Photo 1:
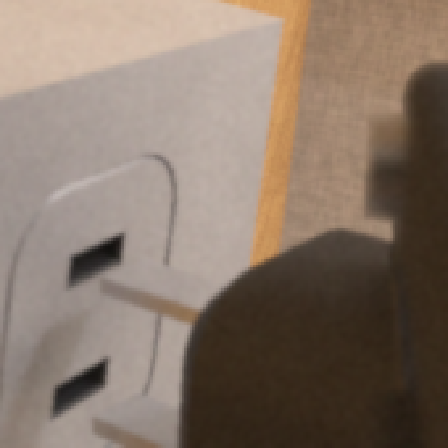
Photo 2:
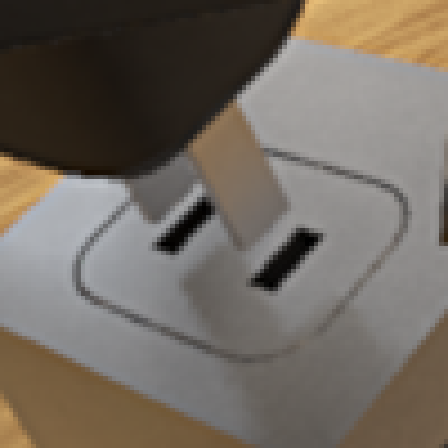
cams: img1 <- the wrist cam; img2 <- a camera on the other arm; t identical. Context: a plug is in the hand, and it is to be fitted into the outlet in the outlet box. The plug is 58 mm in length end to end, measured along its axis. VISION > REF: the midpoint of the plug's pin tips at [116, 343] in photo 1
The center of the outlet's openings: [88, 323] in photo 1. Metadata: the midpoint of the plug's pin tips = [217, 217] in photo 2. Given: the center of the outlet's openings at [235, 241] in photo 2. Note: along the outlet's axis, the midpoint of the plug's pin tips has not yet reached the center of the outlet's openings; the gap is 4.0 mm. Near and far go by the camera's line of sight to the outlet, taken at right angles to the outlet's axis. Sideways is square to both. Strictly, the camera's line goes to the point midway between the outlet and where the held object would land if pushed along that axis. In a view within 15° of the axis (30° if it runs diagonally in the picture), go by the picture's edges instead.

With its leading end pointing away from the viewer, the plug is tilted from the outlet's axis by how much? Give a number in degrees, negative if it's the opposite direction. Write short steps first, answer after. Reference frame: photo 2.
Leading end at [217, 217]
20 mm back along its center line: [125, 46]
If it were straight, that would be at [146, 44]
The difference has a component of 7.6 px away from the viewer
At about 5.95 px/mm, that's 7.6 / 5.95 = 1.3 mm
Its tail end leans asin(1.3 / 20) = 4° that way, so its leading end points toward the viewer
=> -4

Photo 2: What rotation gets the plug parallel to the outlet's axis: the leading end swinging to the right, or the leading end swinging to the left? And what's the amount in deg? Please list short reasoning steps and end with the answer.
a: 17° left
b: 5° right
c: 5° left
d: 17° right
Leading end at [217, 217]
20 mm back along its center line: [125, 46]
If it were straight, that would be at [146, 44]
The difference has a component of 20.5 px to the left
At about 11.75 px/mm, that's 20.5 / 11.75 = 1.7 mm
Its tail end leans asin(1.7 / 20) = 5° that way, so its leading end points to the right
=> c

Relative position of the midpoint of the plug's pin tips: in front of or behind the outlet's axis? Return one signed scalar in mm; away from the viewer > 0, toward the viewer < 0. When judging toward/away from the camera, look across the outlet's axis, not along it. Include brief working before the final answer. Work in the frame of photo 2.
Photo 2: leading end at [217, 217], outlet at [235, 241]
Photo 1: leading end at [116, 343], outlet at [88, 323]
Let g be the gap along the axis, d the offset away from photo 2's camera, and s the offset to the right in photo 2
s ≈ -0.7 mm
In photo 2 it looks 2.7 mm out along the axis: 0.77 g + 0.63 d = 2.7
In photo 1 it looks 0.5 mm across the axis (down is positive): -1.0 d + 0.04 s = 0.5
Solving: g = 3.9 mm, d = -0.5 mm
=> -0.5

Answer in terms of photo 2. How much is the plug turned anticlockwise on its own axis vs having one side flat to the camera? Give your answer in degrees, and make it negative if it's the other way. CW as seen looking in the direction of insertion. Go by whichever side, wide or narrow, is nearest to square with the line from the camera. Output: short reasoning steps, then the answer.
Across its leading end, its midline runs from [196, 239] to [239, 194]
Square to the camera, that would run from [188, 233] to [247, 200]
So it's rolled about 30° anticlockwise
=> +30
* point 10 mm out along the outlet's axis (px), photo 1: [174, 364]
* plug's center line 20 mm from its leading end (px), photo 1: [299, 411]
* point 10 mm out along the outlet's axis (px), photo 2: [203, 162]
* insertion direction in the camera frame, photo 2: [0.26, 0.80, 0.54]
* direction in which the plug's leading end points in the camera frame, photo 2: [0.36, 0.79, 0.50]
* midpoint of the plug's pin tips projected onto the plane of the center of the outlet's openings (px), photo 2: [230, 247]
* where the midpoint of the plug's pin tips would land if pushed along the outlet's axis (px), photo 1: [82, 327]
